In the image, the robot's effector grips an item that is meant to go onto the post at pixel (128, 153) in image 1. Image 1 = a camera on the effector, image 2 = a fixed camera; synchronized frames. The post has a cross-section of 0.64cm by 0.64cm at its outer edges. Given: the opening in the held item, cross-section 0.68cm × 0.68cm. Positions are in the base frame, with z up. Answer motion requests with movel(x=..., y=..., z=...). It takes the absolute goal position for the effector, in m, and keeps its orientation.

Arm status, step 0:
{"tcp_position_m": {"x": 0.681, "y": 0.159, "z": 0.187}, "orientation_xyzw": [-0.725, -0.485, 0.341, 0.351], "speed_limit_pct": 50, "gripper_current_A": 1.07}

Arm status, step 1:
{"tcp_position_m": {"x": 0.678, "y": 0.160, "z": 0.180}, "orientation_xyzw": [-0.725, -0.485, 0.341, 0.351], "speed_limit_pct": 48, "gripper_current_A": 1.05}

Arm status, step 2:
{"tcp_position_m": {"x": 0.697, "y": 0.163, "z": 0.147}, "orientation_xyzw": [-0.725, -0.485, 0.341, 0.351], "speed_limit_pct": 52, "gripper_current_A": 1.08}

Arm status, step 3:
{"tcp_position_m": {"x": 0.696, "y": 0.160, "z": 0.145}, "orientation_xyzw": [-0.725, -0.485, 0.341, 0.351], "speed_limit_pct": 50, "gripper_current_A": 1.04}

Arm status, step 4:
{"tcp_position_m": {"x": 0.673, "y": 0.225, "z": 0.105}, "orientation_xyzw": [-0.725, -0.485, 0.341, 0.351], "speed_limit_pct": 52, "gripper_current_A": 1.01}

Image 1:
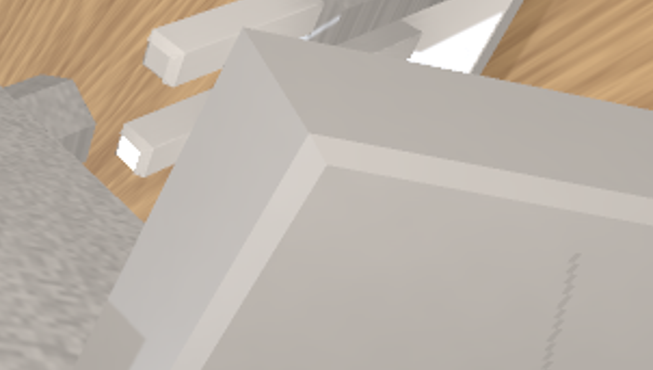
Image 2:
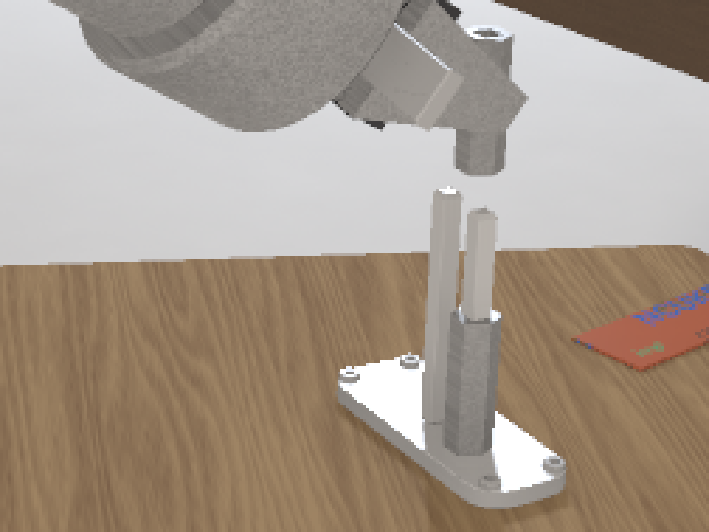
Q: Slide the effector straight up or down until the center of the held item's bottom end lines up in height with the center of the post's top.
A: movel(x=0.673, y=0.225, z=0.098)
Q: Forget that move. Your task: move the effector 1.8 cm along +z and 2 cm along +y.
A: movel(x=0.673, y=0.245, z=0.123)
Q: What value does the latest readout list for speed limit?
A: 52%
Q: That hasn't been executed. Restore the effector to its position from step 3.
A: movel(x=0.696, y=0.160, z=0.145)
